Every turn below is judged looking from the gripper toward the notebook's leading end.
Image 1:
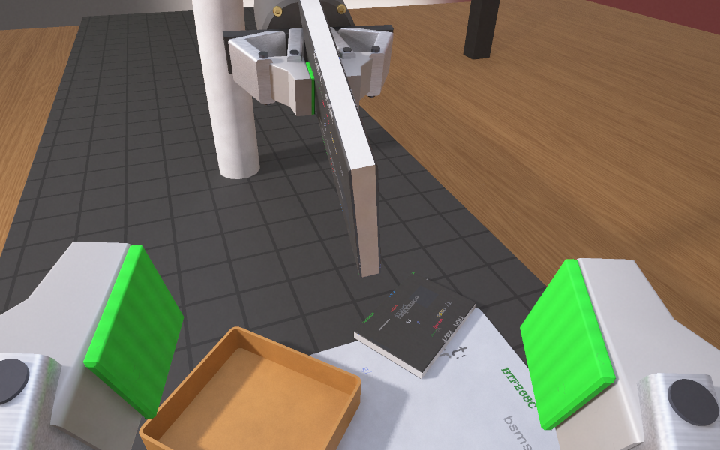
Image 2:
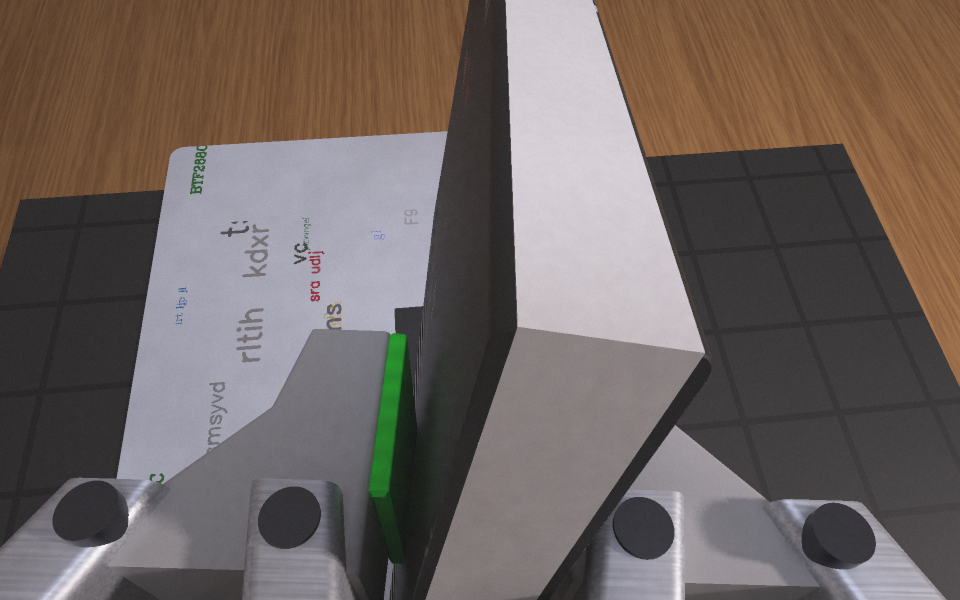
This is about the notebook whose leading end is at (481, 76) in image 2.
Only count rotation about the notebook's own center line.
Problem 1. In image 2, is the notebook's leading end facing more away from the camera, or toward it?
Away
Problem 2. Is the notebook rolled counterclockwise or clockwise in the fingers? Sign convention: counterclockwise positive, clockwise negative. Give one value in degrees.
-9
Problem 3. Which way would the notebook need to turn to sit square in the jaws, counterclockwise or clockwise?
Counterclockwise
